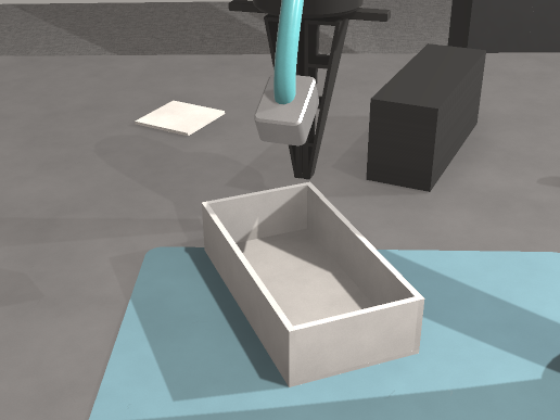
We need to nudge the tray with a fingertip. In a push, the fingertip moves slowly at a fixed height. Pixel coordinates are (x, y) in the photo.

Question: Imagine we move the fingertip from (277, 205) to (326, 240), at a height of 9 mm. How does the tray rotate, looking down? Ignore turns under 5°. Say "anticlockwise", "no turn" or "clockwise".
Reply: clockwise
